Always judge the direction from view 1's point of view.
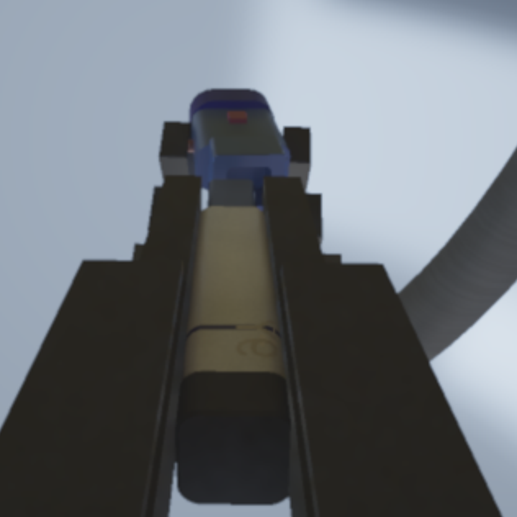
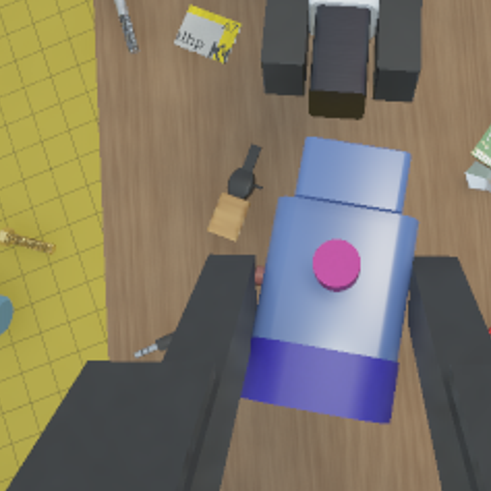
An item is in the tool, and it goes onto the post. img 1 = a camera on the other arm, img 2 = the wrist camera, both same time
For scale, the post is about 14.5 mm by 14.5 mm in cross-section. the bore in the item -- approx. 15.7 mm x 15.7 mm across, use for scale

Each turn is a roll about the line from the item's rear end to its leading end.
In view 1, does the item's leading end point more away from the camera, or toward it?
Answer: toward
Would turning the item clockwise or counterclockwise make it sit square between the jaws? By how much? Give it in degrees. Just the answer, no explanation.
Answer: counterclockwise, 1 deg
